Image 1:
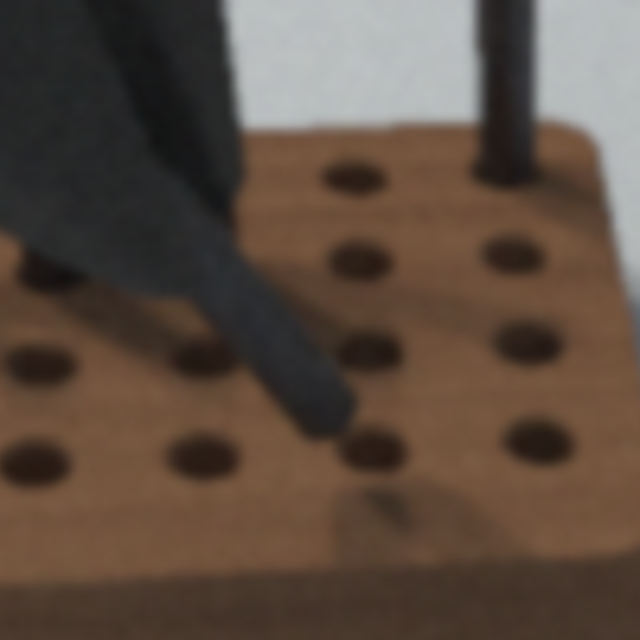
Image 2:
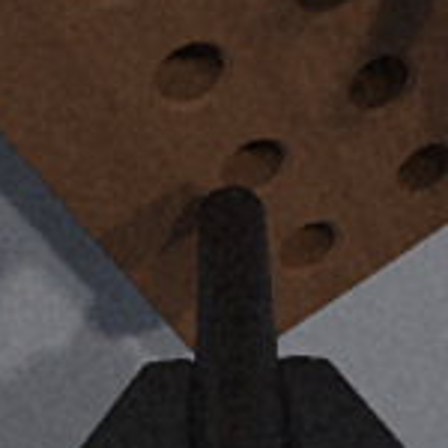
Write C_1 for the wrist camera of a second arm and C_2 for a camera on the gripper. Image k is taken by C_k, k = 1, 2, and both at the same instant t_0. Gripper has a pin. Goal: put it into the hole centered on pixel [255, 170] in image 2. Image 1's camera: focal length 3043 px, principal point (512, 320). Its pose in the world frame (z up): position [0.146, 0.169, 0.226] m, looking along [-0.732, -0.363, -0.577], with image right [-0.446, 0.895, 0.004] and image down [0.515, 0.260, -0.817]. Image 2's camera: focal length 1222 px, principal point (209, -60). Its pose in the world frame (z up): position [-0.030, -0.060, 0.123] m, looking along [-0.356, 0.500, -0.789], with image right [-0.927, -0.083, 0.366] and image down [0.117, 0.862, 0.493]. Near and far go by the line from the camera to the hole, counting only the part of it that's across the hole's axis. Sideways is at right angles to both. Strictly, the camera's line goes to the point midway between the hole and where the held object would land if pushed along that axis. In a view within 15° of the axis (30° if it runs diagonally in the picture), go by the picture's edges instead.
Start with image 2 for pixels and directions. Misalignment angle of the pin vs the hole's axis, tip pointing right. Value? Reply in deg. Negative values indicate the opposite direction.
11

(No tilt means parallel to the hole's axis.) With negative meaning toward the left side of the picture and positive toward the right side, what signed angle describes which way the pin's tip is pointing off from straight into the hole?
+11°

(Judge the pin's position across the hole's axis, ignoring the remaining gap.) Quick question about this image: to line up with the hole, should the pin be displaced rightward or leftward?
It should be displaced rightward.

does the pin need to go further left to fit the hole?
no

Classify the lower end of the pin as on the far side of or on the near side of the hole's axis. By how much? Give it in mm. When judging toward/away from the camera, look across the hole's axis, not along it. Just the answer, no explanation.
4.4 mm to the near side

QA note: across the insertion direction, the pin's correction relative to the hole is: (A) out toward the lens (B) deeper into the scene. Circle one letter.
B

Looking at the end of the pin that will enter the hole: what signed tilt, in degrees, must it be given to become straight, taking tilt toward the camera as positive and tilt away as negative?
27°
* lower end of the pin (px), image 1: (332, 419)
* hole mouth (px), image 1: (376, 447)
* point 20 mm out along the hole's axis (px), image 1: (371, 297)
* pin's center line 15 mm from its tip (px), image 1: (264, 335)
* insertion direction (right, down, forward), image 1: [0.00, 0.82, 0.58]
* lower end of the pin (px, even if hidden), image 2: (232, 212)
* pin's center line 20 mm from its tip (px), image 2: (234, 301)
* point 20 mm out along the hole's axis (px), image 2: (328, 288)
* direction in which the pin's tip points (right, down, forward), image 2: [0.01, -0.22, 0.98]
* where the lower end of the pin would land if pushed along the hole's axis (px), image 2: (207, 169)
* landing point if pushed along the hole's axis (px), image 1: (334, 475)

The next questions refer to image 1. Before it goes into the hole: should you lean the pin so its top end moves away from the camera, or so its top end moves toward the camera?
away
